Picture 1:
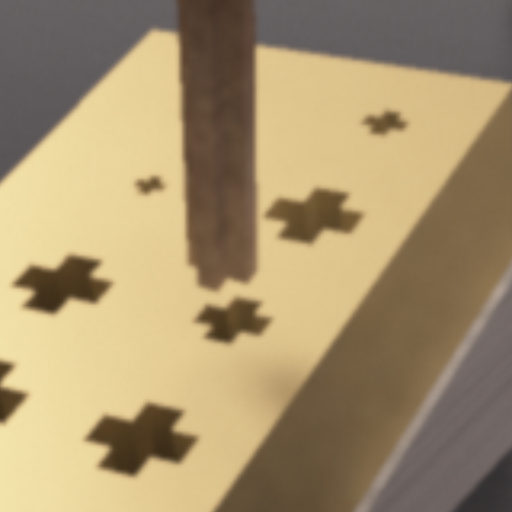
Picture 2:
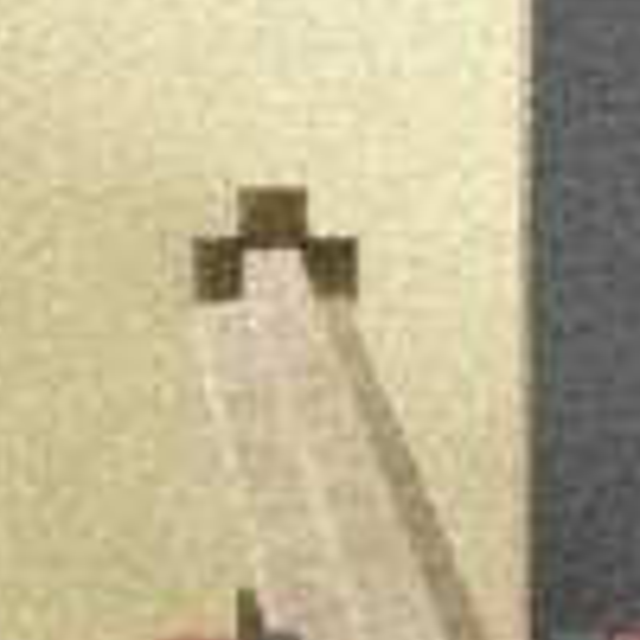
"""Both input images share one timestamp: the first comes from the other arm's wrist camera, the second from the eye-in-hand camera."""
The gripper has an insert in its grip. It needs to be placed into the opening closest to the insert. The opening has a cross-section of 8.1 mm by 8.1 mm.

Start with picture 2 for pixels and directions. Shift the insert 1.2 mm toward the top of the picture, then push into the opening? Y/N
No. Swing the insert's tail end 8° to the left and 6° toward the top of the picture, pivoting on its tip. Then make that move, and push it straight in.
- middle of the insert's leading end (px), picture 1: [222, 268]
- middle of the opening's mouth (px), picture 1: [233, 319]
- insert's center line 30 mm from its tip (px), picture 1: [216, 46]
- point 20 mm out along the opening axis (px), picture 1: [215, 165]
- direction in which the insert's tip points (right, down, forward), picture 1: [0.03, 0.72, 0.69]
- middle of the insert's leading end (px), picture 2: [271, 326]
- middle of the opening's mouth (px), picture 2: [275, 272]
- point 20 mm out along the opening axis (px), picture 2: [255, 351]
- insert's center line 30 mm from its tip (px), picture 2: [347, 552]
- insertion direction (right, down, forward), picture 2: [0.00, -0.34, 0.94]
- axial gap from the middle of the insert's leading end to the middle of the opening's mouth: 7.7 mm
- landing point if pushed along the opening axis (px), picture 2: [278, 296]
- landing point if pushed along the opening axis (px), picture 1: [229, 326]

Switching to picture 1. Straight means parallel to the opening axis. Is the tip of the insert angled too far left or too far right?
Too far left

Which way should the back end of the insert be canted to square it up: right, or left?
It should be canted left.
